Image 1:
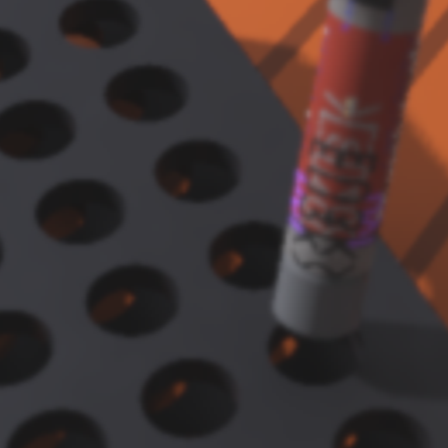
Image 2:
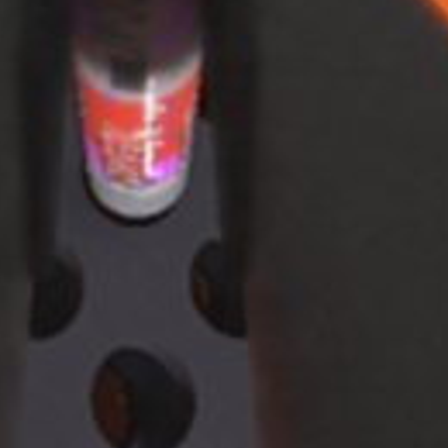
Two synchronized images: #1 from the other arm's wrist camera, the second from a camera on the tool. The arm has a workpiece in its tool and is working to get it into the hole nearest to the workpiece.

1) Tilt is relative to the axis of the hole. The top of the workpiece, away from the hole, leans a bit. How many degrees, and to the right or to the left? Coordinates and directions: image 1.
7.4° to the right
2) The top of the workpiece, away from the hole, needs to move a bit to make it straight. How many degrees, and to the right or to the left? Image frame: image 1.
7.4° to the left
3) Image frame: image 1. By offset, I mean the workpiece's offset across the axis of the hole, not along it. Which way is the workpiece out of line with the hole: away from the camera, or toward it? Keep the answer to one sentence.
It is out of line away from the camera.
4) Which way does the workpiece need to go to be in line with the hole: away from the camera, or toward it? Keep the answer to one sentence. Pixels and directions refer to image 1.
It needs to go toward the camera.
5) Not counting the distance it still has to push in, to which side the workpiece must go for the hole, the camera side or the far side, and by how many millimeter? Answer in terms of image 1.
To the camera side, 1 mm.
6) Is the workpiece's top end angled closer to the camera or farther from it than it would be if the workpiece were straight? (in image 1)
It's angled farther from the camera.
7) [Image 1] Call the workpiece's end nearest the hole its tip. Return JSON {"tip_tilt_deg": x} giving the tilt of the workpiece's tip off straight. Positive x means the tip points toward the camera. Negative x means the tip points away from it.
{"tip_tilt_deg": 19.7}
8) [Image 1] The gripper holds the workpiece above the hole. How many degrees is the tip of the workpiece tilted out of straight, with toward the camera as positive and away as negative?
+19.7°
